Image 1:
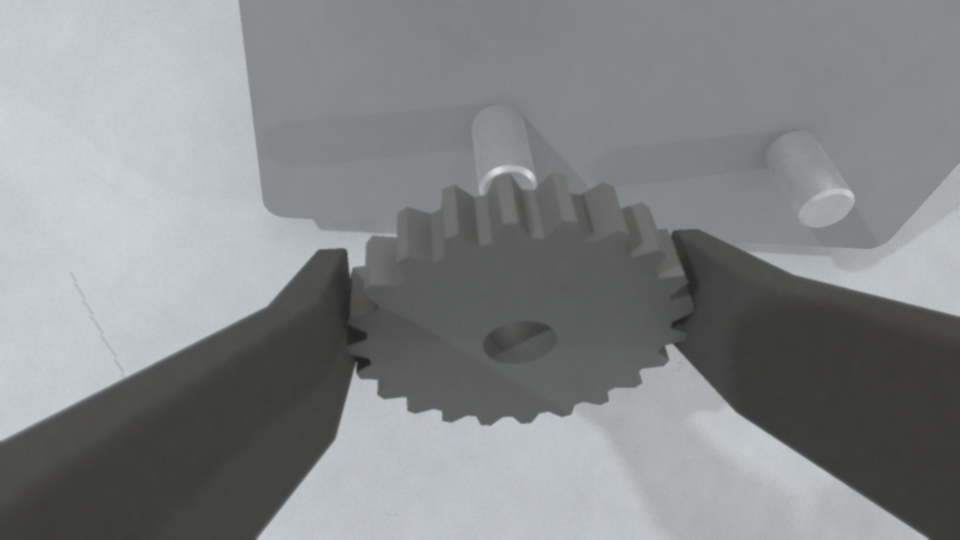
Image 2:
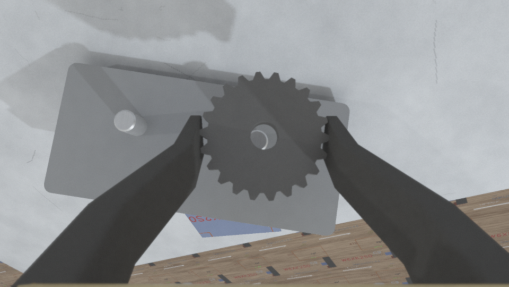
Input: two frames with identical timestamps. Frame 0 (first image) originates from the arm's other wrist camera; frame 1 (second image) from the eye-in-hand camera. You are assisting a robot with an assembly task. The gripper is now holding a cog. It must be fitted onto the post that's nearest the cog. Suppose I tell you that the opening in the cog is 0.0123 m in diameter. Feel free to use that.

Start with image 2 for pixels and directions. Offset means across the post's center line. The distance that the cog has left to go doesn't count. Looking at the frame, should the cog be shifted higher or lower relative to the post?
Higher
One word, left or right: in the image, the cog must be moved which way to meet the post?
left
